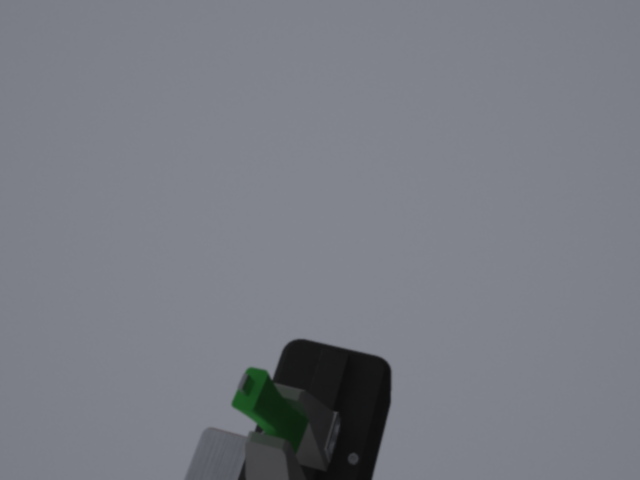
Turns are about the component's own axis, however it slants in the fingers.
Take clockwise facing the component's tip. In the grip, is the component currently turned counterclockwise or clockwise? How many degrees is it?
Clockwise, 5°

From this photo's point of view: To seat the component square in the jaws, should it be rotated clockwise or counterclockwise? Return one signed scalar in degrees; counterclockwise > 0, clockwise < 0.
5
